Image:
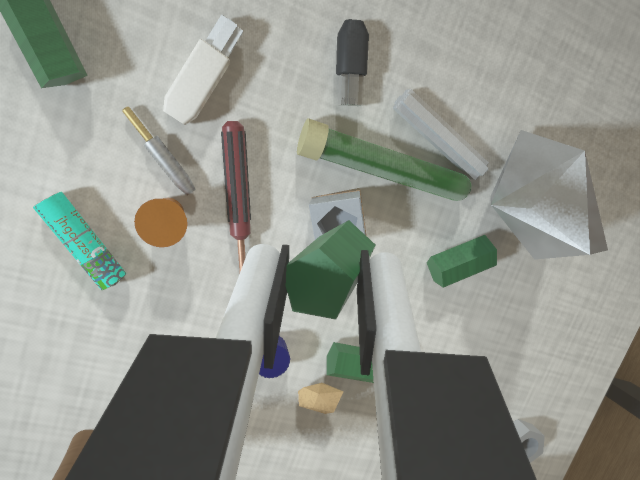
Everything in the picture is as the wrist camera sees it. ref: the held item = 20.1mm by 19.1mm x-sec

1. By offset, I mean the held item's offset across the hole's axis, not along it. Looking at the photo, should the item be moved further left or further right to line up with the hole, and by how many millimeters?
Further left, 5.9 mm
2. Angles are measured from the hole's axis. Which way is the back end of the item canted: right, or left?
It's canted left.
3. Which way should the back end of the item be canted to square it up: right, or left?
It should be canted right.
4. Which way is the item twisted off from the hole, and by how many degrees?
Clockwise, 13°
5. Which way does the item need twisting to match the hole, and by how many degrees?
Counterclockwise, 13°
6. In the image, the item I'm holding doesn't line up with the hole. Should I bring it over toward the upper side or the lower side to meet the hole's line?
lower
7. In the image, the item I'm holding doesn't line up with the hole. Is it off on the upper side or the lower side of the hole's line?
upper
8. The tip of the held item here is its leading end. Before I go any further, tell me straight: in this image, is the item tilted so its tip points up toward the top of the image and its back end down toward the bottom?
No
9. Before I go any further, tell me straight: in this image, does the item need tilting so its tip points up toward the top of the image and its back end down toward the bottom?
Yes
